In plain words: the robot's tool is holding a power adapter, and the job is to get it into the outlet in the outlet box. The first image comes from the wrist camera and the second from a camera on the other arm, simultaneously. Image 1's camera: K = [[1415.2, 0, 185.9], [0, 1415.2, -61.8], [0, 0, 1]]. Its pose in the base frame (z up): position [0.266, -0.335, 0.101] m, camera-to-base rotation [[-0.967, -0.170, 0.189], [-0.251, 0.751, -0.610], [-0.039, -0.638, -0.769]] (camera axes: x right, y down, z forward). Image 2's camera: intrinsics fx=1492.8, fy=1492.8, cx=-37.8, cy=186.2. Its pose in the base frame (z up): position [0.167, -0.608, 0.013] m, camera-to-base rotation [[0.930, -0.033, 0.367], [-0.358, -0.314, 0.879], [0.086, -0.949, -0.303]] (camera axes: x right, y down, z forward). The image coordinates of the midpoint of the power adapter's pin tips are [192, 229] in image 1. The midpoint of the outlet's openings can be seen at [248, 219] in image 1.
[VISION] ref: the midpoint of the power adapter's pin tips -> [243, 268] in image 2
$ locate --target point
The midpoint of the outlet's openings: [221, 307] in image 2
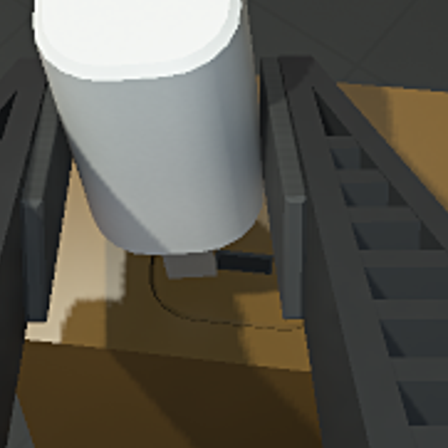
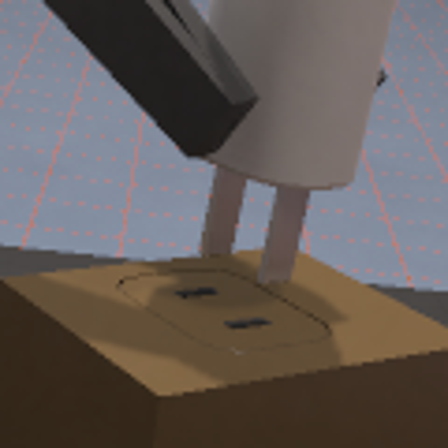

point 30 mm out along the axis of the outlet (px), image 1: [247, 97]
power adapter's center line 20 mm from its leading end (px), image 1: [174, 148]
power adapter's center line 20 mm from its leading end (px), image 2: [269, 146]
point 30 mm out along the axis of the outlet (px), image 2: [250, 120]
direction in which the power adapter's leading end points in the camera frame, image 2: [-0.15, 0.95, 0.27]
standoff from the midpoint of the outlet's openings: 4.1 mm
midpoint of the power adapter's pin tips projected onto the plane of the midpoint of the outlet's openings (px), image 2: [239, 292]
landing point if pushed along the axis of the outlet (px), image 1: [193, 243]
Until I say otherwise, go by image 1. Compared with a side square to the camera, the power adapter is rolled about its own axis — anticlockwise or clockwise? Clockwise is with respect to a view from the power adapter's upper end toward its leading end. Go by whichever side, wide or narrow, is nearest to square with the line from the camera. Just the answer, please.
clockwise
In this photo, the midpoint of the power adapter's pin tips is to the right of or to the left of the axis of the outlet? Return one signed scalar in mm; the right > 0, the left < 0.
-7.6
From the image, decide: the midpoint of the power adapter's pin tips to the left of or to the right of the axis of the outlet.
left
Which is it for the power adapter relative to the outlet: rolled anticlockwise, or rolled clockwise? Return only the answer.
anticlockwise
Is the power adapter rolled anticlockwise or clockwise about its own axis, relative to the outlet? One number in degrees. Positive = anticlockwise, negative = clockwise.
8
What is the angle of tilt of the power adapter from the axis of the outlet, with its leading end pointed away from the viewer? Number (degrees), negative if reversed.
-1
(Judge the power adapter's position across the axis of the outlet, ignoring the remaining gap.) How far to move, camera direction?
3.3 mm away from the camera.
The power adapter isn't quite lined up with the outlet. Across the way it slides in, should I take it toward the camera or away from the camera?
away
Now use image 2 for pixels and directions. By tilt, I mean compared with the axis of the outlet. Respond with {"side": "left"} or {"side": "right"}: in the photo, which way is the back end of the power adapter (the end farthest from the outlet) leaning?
{"side": "right"}
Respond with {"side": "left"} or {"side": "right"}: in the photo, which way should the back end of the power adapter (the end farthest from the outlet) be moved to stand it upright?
{"side": "left"}
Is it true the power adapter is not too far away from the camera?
No
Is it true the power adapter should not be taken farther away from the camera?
Yes
